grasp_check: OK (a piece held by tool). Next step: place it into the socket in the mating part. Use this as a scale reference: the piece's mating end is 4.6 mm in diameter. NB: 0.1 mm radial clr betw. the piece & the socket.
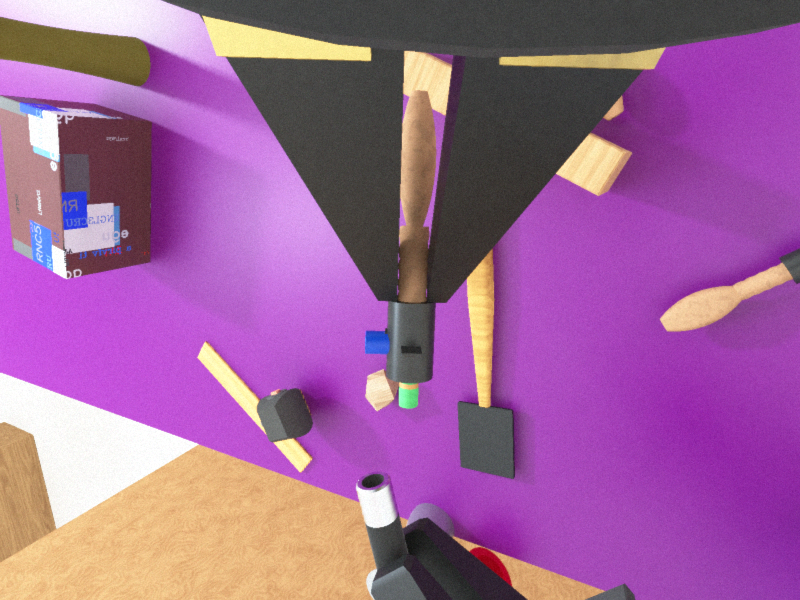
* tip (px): x=408, y=404
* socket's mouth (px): x=372, y=480
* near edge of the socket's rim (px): x=373, y=487
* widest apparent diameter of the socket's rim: 24 px
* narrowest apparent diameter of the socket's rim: 13 px
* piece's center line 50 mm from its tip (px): x=415, y=192
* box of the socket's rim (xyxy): [361, 473, 384, 487]
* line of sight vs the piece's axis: 68 degrees
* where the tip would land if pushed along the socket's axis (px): x=414, y=430
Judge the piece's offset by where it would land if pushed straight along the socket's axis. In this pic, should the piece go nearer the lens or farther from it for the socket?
Nearer
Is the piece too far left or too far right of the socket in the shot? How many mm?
Right, 11.5 mm
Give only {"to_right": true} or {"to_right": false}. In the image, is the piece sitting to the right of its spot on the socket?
{"to_right": true}
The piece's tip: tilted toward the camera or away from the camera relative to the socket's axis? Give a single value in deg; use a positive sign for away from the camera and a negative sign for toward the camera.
-1
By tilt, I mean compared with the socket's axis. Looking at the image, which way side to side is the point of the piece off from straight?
Left
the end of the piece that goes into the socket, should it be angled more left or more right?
right
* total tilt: 14 degrees
